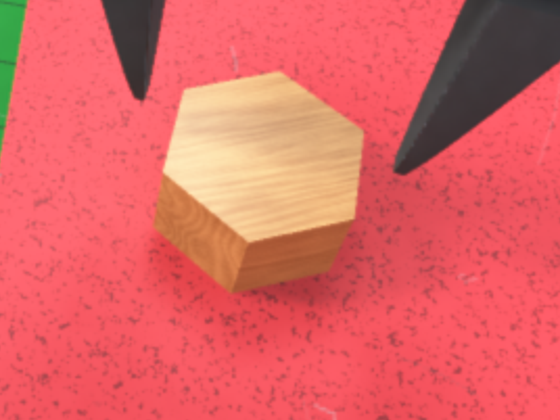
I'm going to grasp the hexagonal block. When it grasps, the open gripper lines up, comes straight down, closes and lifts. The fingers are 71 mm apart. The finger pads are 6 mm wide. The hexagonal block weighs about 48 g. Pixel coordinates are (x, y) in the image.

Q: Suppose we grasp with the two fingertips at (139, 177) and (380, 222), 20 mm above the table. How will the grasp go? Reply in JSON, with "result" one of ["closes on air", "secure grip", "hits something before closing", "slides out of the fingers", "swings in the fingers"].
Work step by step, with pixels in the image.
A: Way in: clear.
The fingers overlap it by 11 mm from their tips.
Width at the pads: 54 mm
Once gripped, the pads press on it head-on.
Weight: about 48 g
Center of mass: (255, 180), 10 mm horizontally from the middle of where it's gripped
The pads can hold that.
Answer: {"result": "secure grip"}
